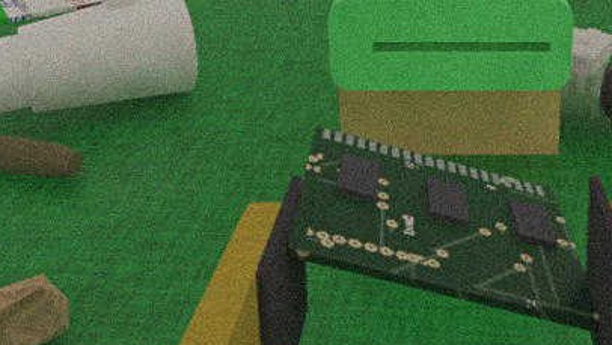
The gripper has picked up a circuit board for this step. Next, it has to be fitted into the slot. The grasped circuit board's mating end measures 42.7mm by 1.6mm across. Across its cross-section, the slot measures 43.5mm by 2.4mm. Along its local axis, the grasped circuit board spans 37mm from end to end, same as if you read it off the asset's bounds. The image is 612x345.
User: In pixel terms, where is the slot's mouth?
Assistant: (461, 47)
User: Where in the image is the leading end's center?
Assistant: (434, 161)
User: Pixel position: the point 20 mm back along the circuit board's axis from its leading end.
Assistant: (441, 222)
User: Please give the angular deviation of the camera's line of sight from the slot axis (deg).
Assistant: 22.2
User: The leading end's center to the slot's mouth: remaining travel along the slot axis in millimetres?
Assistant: 59 mm
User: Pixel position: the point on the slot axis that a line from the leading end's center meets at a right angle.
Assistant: (468, 176)
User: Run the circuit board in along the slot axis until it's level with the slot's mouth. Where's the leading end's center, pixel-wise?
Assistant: (438, 36)
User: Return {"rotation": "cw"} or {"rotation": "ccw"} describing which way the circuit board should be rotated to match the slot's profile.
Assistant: {"rotation": "ccw"}
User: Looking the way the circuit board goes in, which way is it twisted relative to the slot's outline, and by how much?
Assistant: Clockwise, 17.8°
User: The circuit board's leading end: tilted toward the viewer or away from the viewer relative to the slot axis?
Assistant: Away
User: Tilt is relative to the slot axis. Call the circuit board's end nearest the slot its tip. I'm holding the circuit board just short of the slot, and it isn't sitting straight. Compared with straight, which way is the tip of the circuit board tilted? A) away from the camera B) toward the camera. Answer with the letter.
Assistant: A
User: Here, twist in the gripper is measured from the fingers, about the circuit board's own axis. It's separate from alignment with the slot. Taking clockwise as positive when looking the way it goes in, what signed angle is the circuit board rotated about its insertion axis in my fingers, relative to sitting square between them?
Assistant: 17.7°
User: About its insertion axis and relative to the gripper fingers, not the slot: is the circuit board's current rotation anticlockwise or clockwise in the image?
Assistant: clockwise
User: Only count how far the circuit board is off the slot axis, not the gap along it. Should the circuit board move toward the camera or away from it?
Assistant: away
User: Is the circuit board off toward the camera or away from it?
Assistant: toward
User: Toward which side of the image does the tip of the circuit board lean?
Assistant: Left
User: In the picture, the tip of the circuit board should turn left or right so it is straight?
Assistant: right
